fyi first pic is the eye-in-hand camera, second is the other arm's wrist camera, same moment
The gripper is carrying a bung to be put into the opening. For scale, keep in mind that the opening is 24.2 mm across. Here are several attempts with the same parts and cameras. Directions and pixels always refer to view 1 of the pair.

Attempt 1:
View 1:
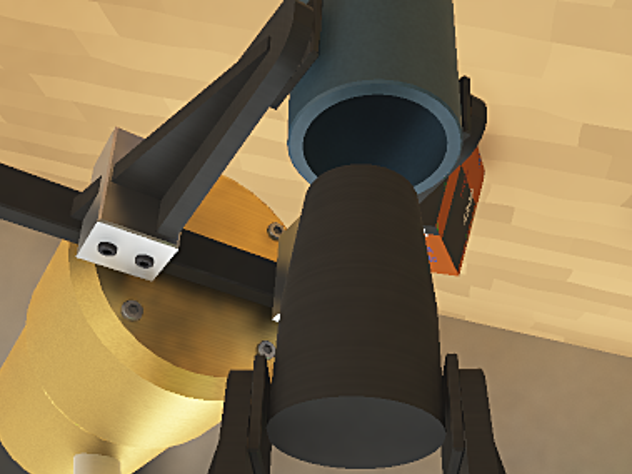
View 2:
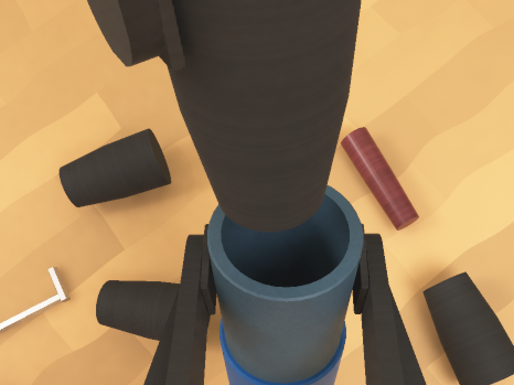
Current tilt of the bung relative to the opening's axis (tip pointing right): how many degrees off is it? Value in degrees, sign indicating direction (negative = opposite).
1

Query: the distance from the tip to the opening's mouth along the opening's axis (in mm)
12 mm

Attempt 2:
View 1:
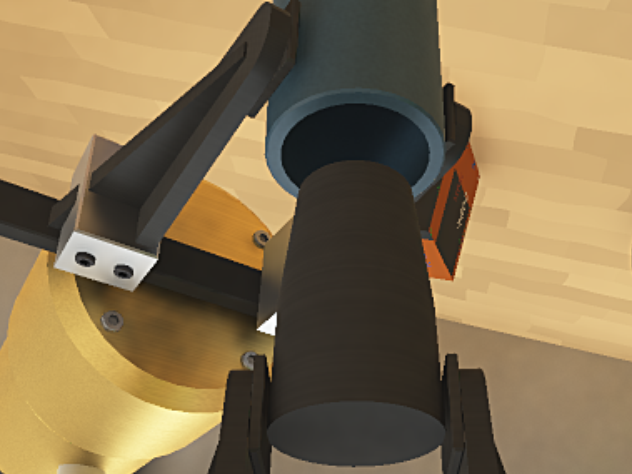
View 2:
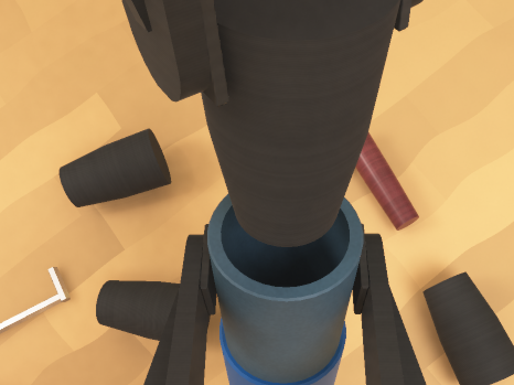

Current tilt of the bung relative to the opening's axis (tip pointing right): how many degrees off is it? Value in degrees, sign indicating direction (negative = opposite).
0

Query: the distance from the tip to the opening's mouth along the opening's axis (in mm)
8 mm

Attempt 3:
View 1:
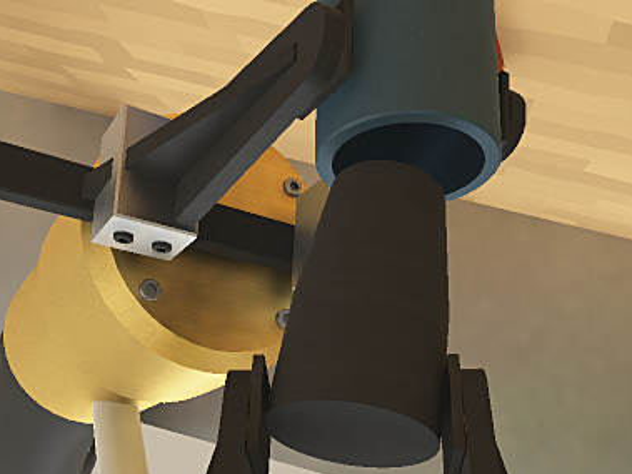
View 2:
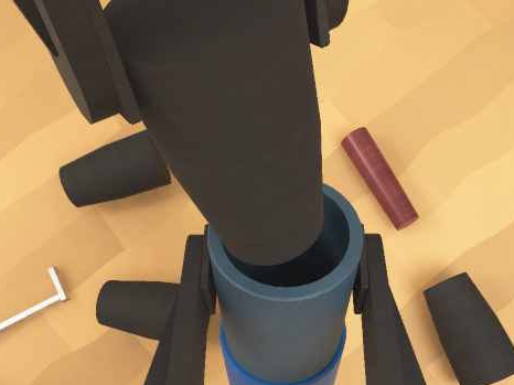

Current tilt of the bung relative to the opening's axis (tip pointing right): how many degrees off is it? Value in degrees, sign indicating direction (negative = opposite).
8

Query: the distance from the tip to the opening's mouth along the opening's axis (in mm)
5 mm

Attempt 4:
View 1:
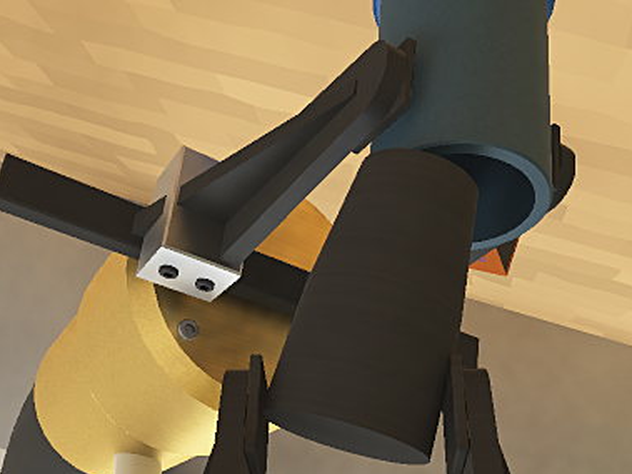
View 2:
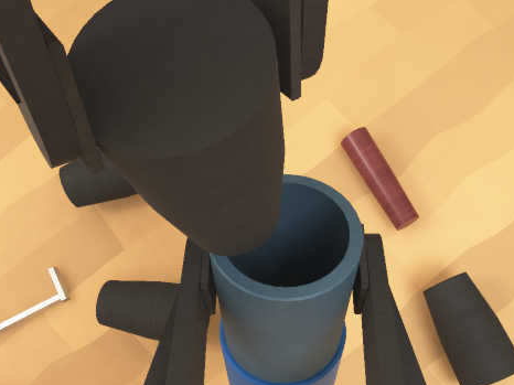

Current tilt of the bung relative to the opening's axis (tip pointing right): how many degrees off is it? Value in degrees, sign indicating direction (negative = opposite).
13

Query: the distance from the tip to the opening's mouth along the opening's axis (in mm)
2 mm

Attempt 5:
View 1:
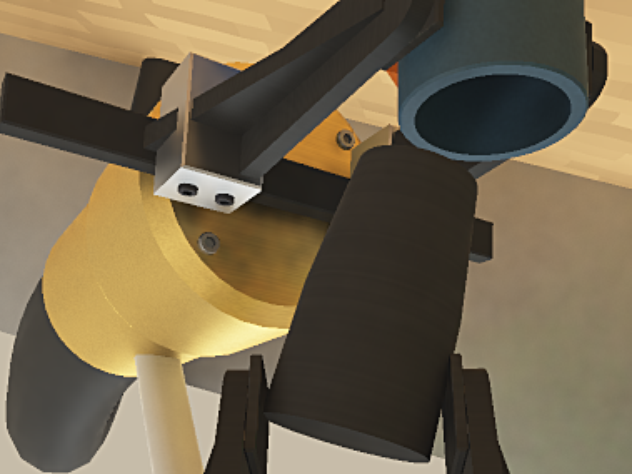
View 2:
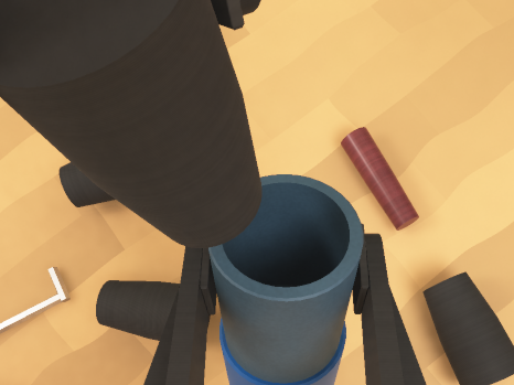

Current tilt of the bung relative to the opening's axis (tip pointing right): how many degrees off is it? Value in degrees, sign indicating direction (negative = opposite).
15

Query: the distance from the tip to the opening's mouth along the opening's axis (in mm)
12 mm

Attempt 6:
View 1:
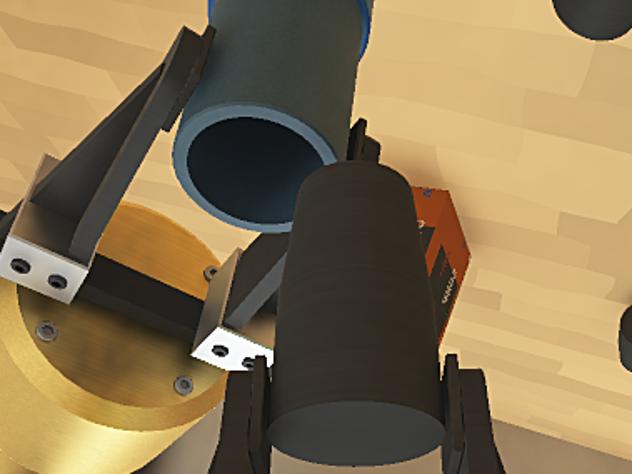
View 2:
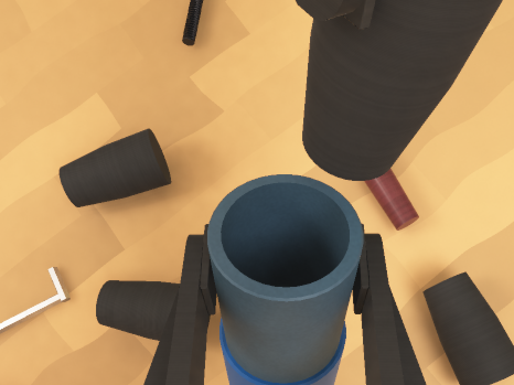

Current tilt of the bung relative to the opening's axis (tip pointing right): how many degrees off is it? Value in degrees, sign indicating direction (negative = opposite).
-6

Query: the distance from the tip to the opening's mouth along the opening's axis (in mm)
9 mm
